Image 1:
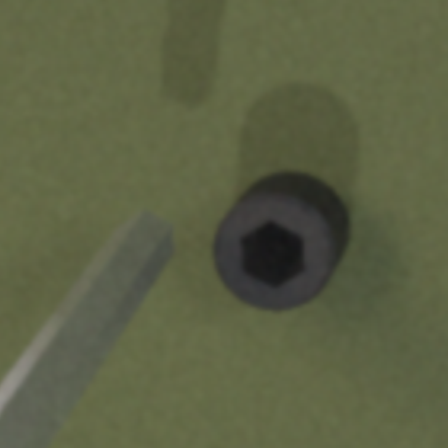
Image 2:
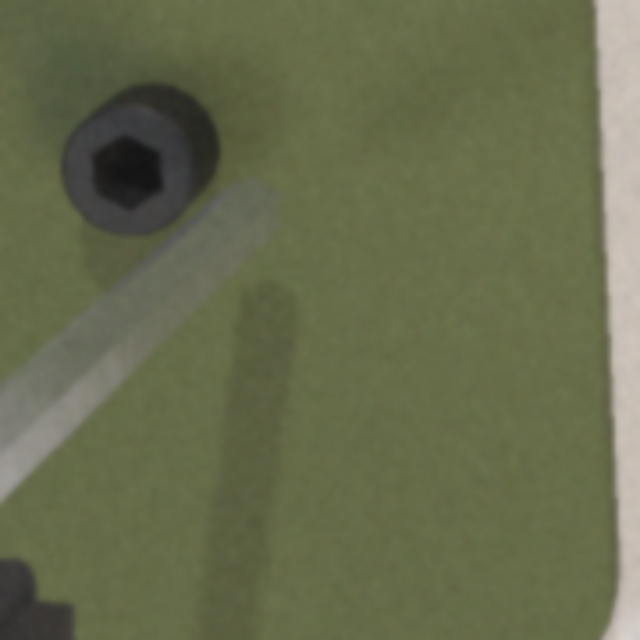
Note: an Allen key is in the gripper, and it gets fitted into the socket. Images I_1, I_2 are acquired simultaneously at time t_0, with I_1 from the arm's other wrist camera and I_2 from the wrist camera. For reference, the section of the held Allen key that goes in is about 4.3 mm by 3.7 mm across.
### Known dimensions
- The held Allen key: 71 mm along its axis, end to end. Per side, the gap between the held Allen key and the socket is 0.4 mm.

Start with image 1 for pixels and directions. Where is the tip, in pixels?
(147, 237)
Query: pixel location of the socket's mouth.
(272, 254)
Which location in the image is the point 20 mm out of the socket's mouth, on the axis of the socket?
(202, 355)
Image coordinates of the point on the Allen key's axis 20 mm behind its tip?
(73, 344)
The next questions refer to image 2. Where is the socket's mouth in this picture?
(127, 172)
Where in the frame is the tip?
(253, 207)
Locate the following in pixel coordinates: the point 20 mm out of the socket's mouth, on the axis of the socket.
(24, 269)
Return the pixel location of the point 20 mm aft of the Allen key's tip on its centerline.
(150, 302)
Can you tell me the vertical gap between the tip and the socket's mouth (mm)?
1.7
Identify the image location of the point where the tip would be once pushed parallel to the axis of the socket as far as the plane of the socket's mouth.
(259, 200)
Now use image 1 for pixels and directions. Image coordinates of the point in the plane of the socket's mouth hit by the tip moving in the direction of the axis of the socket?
(154, 230)
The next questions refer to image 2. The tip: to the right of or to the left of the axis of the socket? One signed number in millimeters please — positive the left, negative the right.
-8.3
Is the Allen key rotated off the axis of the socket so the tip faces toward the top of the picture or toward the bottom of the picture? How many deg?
1° down
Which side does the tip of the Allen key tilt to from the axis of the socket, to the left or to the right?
right
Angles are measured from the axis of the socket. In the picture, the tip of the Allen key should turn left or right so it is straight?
left
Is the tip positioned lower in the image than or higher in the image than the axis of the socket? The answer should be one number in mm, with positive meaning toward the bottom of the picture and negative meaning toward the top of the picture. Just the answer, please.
1.8
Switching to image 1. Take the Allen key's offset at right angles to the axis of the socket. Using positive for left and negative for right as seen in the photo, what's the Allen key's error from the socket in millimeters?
+8.3 mm
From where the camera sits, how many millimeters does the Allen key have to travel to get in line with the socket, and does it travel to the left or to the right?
8.3 mm, to the right
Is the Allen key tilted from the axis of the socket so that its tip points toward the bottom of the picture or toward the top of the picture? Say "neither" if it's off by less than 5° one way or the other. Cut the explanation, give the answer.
neither
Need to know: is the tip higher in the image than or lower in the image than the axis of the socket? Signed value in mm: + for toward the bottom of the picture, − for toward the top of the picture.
-1.8
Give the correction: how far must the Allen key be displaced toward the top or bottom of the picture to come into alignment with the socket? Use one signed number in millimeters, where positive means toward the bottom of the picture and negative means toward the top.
+1.8 mm
